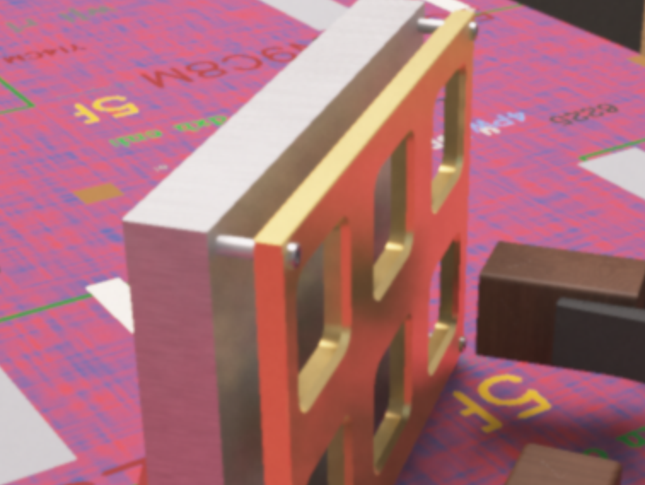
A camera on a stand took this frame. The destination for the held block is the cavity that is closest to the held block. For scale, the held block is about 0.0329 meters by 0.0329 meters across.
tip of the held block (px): [487, 297]
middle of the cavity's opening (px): [444, 303]
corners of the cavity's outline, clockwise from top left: [460, 231], [457, 324], [429, 376], [431, 279]
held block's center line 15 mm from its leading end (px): [527, 303]
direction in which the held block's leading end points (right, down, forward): [-0.96, -0.15, 0.23]
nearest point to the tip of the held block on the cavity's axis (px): [486, 309]
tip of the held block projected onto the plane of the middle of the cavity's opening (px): [445, 291]
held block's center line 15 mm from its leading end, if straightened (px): [527, 303]
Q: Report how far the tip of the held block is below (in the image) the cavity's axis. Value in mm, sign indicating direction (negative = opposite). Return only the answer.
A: -4
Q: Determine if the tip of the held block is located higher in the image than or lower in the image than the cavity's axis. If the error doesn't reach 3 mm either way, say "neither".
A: higher
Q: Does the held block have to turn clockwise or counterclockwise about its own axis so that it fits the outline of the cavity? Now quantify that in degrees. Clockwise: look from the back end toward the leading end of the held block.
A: 3 degrees counterclockwise
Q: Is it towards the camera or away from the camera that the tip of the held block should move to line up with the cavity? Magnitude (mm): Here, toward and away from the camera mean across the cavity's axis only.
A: Can't tell exactly from this view: probably between 4 mm towards and 9 mm away. I'd look again from closer, or from another side.
